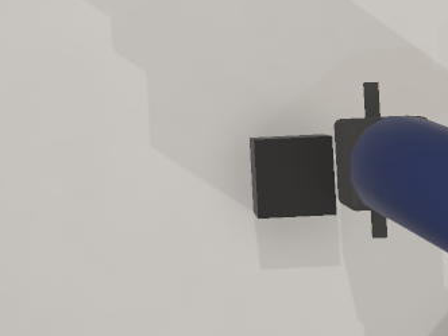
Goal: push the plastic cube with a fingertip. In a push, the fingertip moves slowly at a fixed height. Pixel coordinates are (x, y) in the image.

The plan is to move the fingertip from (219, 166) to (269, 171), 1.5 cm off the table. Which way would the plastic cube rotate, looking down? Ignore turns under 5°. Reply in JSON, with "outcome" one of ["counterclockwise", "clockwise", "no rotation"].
{"outcome": "no rotation"}
